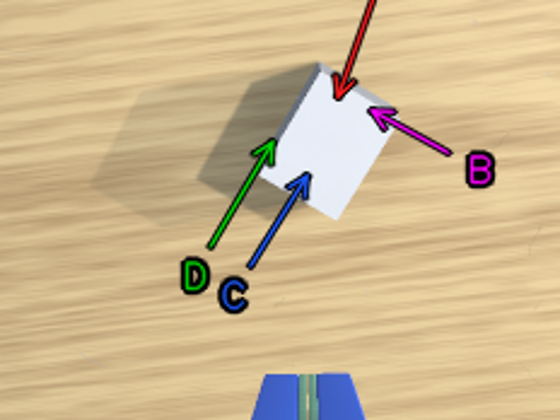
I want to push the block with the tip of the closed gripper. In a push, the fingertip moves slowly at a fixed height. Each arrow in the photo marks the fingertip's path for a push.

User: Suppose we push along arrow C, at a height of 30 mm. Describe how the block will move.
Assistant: It slides along with almost no turn.
